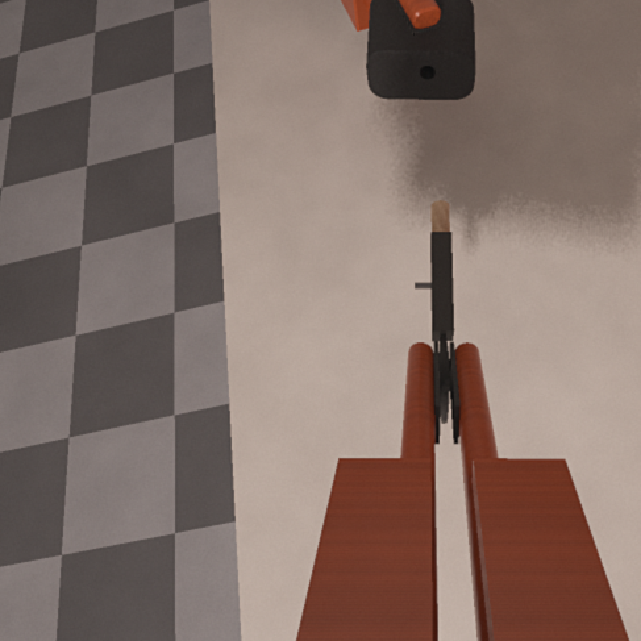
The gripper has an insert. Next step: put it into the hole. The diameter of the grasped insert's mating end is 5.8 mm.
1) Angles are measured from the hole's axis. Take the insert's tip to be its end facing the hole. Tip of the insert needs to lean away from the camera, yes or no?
Yes
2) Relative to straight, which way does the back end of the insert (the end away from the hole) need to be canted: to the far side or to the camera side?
Camera side
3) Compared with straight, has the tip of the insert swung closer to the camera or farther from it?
closer
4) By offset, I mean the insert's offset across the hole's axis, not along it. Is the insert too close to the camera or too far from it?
Too close
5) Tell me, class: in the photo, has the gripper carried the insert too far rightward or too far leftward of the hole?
It has carried it too far rightward.
